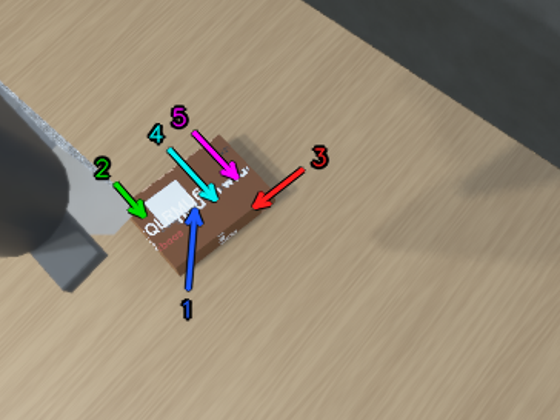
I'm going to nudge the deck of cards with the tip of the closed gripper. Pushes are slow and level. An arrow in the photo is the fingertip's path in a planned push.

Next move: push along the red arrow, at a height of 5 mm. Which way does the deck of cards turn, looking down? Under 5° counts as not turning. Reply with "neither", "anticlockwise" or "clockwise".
clockwise
